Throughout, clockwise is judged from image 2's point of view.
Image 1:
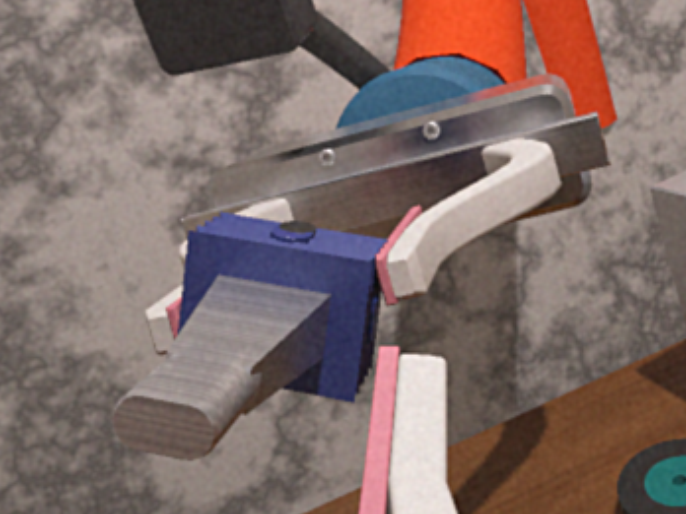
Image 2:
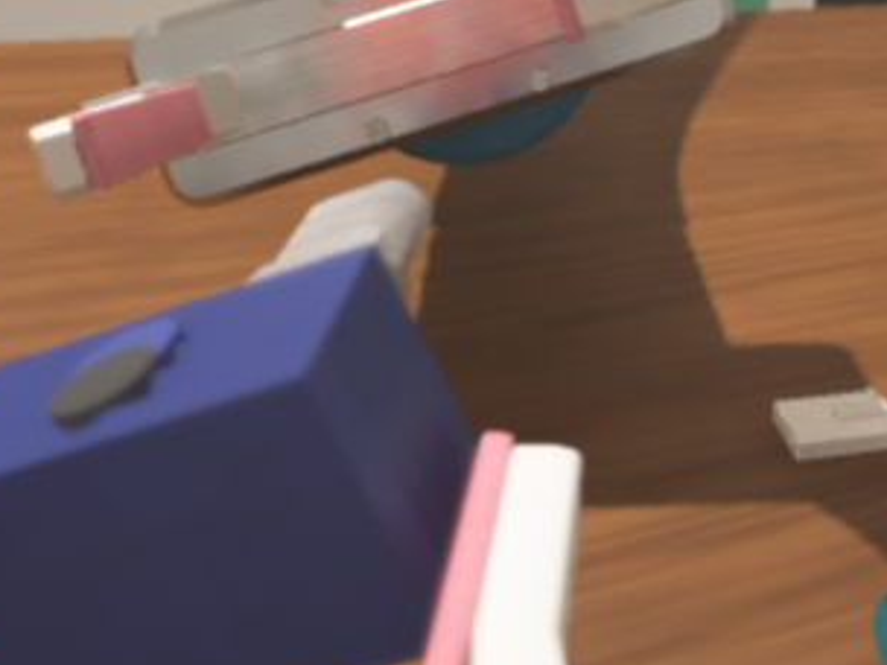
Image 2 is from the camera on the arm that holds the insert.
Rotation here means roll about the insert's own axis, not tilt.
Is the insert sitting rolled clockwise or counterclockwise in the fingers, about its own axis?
counterclockwise
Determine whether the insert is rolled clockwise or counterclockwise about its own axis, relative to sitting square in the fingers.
counterclockwise
